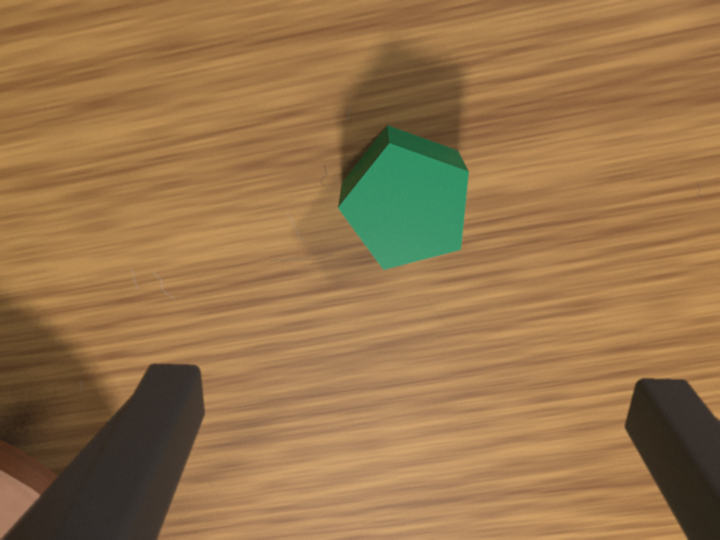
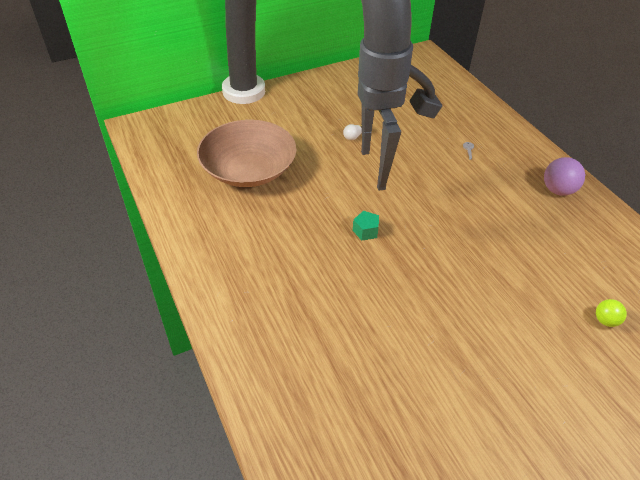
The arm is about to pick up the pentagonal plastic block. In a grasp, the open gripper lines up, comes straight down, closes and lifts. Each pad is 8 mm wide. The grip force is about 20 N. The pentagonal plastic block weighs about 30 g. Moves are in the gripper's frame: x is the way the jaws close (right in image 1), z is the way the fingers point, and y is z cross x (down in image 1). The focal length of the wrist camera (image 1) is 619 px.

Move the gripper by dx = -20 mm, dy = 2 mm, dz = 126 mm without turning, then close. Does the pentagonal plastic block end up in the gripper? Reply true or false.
false

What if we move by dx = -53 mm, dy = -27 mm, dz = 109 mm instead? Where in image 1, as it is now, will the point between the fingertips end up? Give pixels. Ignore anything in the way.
(230, 111)

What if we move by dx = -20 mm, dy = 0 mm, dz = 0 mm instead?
(301, 394)
